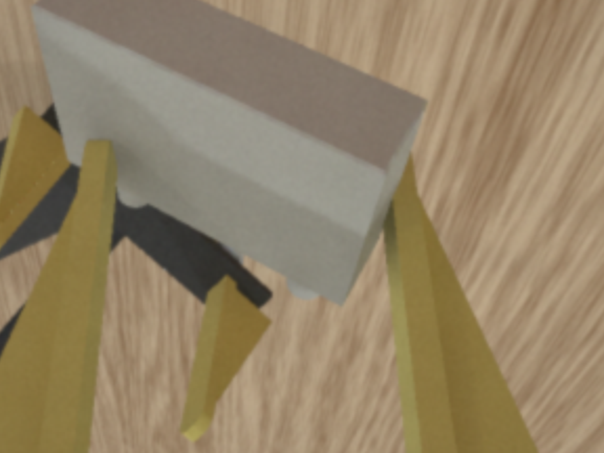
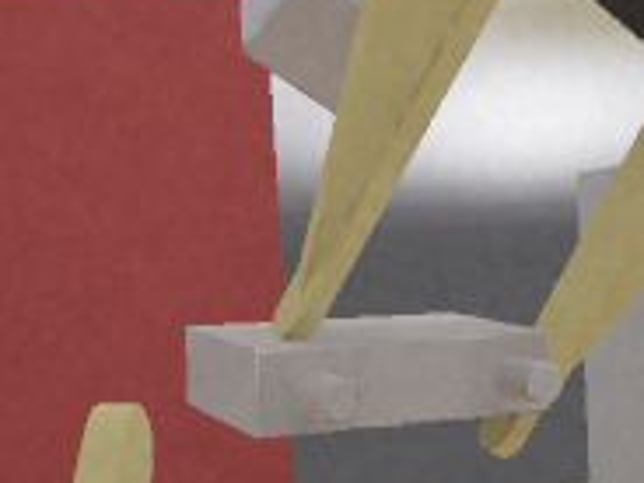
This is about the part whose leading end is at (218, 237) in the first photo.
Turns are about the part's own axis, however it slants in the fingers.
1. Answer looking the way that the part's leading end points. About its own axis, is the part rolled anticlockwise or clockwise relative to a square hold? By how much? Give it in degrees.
clockwise, 30 deg

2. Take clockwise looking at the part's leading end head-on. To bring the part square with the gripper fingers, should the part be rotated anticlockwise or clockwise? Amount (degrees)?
clockwise, 30 deg

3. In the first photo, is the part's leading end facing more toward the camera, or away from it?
away

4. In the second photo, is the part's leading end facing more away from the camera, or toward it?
toward

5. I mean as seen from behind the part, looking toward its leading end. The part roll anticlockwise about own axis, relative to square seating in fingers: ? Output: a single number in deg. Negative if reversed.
-30

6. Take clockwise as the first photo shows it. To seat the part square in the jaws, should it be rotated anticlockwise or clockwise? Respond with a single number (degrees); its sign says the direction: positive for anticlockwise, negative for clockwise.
30
